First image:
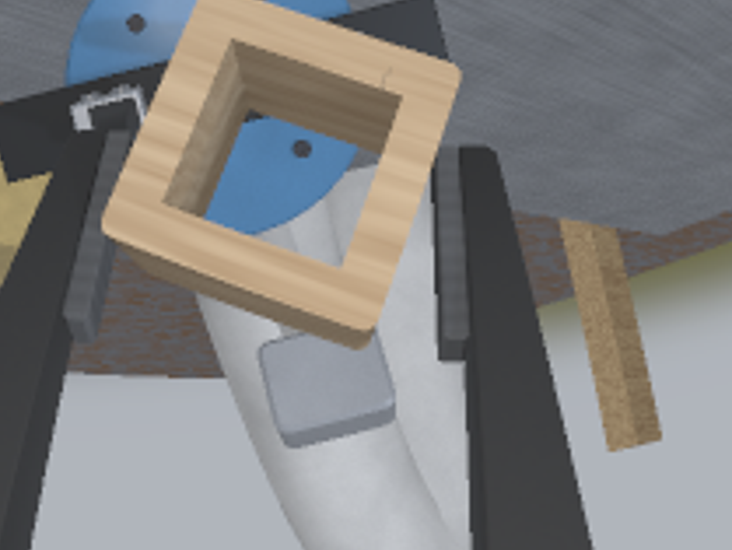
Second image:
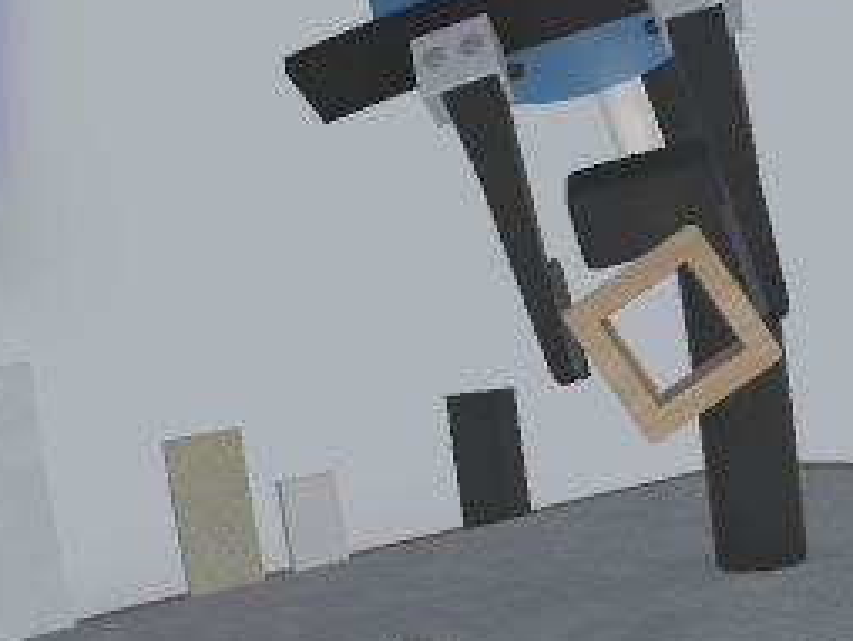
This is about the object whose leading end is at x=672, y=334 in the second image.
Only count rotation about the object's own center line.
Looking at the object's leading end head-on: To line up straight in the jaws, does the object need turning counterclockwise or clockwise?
Clockwise
